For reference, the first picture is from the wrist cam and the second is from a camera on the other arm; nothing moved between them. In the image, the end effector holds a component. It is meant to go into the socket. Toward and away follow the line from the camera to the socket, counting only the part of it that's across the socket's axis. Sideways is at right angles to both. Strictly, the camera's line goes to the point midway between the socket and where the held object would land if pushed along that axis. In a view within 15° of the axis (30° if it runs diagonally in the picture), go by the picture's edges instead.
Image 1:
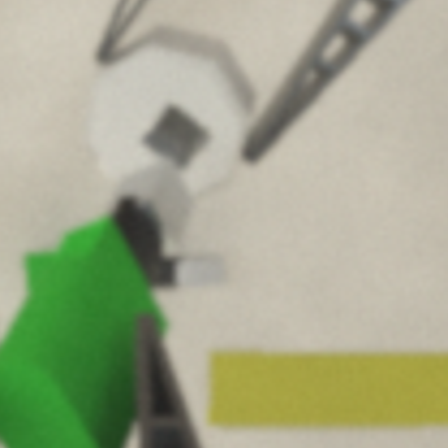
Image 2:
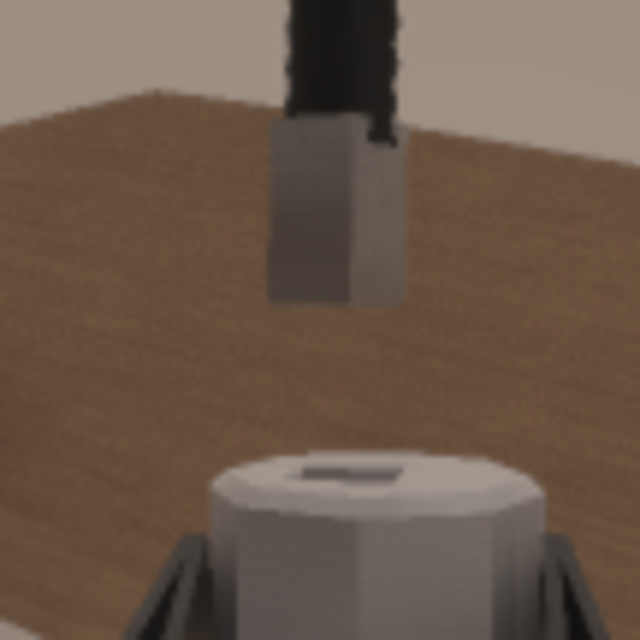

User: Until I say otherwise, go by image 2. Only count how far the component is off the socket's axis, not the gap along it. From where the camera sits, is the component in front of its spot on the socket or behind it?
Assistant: behind
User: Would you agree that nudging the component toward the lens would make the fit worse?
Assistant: No
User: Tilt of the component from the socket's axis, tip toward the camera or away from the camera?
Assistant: Toward
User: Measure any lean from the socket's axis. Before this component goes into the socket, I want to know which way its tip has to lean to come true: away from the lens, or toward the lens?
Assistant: Away from the lens
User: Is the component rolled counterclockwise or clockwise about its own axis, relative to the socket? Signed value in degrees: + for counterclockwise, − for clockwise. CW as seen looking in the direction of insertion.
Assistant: -27
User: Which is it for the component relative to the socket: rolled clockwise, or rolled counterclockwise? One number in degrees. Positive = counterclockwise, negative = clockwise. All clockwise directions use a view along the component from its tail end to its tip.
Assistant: -27
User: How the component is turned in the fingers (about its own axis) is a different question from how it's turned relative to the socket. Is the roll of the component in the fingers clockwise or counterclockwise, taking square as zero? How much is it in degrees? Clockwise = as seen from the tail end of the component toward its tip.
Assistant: Counterclockwise, 28°
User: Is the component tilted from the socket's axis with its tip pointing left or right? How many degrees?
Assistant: 0°
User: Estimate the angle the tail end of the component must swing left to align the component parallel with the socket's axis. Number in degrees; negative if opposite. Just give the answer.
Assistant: 0
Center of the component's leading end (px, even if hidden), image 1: (159,188)
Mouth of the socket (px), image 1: (177,138)
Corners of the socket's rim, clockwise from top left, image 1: (170,103), (213,134), (183,173), (140,142)
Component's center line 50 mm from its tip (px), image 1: (103,310)
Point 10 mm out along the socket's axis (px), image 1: (170,154)
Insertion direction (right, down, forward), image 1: [0.18, -0.45, 0.88]
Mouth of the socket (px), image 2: (345,472)
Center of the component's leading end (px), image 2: (336,304)
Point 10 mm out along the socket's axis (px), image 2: (346,385)
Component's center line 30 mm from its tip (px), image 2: (341,46)
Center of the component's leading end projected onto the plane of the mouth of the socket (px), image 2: (335,467)
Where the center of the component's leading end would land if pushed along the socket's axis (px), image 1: (173,156)
